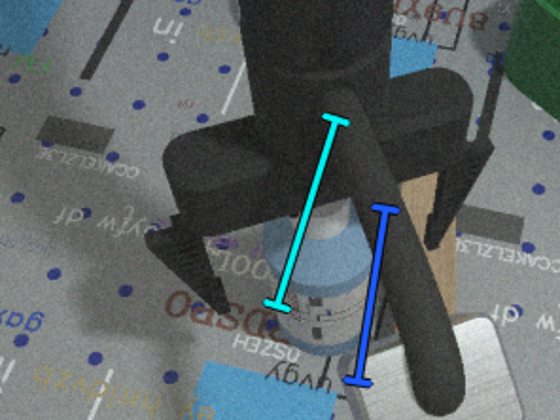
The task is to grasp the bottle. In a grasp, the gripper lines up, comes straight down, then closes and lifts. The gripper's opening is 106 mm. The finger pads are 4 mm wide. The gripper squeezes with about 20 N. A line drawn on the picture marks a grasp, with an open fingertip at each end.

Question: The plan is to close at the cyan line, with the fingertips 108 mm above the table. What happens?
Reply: It's held firmly, and lifts cleanly.
